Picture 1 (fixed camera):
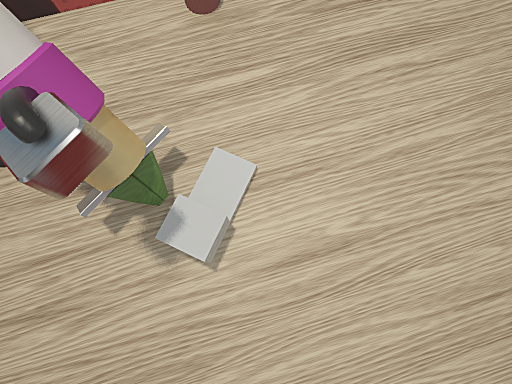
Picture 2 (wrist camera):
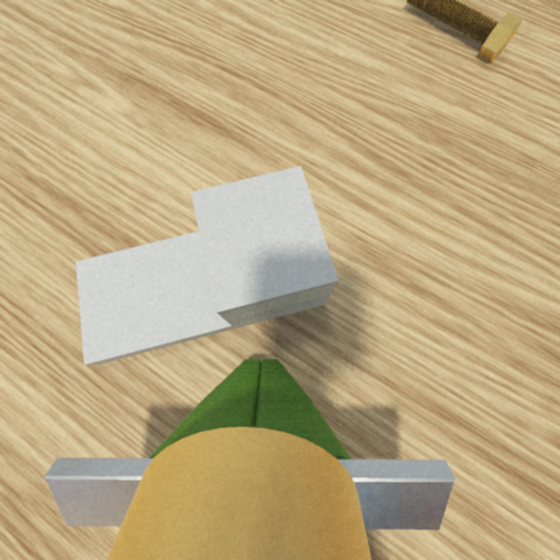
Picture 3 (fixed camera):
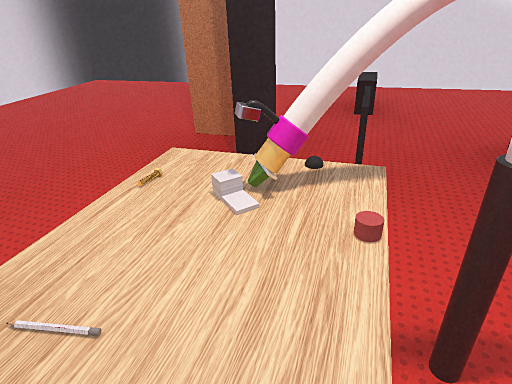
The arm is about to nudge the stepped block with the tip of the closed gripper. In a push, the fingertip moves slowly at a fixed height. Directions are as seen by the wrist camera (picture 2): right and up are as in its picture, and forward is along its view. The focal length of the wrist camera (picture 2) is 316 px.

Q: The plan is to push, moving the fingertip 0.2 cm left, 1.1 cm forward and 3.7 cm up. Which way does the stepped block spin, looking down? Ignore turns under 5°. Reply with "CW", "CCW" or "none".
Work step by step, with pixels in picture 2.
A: The push goes from [262, 375] to [259, 283].
In picture 2, it goes mostly up.
The center of mass is at [235, 265]. Projected to the push's height, it's at [237, 269].
The push's line passes right of the center of mass.
Pushing up, right of the center of mass, turns it counterclockwise.
Answer: CCW

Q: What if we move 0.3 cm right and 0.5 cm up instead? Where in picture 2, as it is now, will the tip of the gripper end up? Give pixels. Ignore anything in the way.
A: [269, 363]

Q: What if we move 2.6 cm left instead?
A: [198, 375]
